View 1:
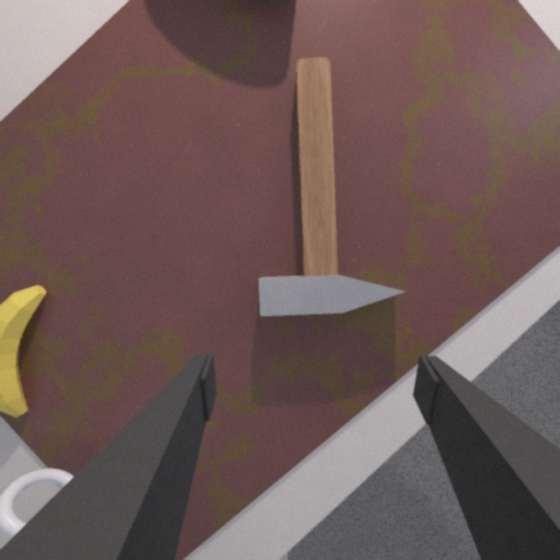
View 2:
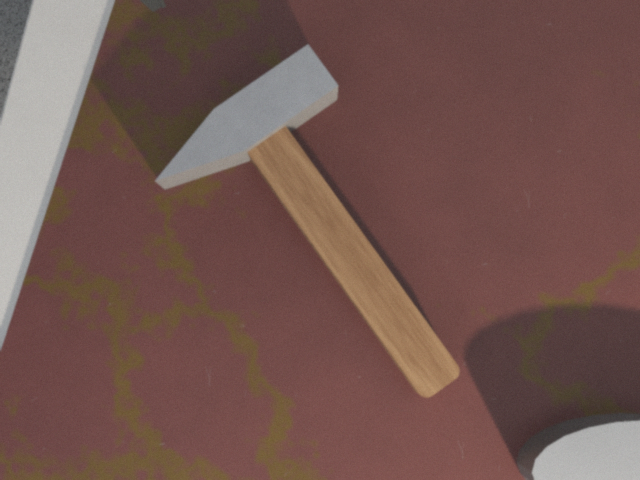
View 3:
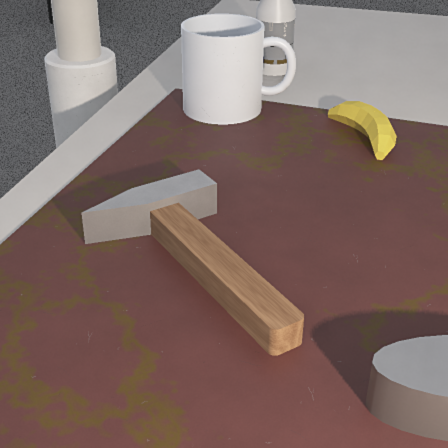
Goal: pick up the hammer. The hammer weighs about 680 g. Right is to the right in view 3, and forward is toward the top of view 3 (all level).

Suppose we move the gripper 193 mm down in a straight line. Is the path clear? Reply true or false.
false
